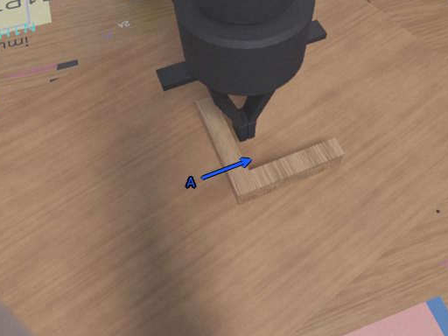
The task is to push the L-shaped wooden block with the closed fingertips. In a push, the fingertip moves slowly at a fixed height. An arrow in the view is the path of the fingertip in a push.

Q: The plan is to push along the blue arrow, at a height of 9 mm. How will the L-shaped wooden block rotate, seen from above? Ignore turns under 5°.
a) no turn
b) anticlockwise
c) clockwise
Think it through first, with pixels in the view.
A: The push goes from (202, 177) to (249, 160).
In the view, it goes mostly right.
The center of mass is at (256, 156).
The push's line passes through the center of mass.
Pushing right, through the center of mass, slides it with almost no turn.
Answer: a
